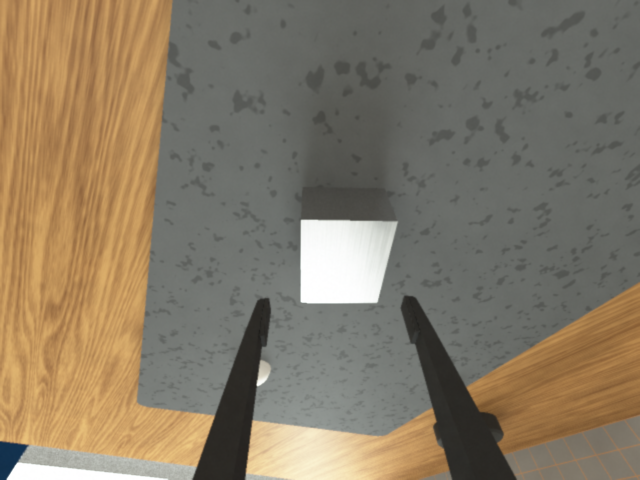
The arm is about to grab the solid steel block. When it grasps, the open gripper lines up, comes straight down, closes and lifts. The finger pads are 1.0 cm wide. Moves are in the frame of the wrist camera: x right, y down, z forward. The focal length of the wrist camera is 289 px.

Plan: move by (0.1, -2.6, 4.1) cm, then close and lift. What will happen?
It's held firmly, and lifts cleanly.

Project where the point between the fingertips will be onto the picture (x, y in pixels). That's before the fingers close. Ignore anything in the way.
(334, 245)

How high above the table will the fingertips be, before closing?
1.3 cm
